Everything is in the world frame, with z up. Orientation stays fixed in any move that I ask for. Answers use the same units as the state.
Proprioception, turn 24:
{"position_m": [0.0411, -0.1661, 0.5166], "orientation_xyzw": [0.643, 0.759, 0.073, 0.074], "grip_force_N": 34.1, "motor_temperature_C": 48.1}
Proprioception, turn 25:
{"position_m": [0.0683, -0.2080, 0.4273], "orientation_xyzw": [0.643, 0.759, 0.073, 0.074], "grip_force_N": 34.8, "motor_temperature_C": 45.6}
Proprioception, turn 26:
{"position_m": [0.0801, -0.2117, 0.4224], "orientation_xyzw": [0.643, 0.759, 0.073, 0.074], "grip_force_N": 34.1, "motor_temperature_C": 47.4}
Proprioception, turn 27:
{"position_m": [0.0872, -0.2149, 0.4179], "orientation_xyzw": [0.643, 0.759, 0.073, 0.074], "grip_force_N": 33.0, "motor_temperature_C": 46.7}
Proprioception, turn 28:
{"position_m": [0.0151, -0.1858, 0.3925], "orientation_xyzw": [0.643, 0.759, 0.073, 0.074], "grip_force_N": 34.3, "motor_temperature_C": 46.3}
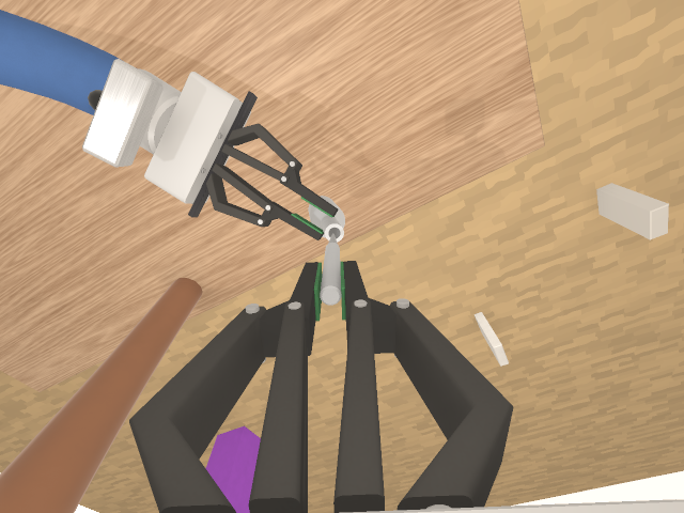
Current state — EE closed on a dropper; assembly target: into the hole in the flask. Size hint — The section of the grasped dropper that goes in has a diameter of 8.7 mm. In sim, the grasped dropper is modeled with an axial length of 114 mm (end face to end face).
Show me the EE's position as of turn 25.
[0.0683, -0.2080, 0.4273]

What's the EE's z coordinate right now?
0.3925 m
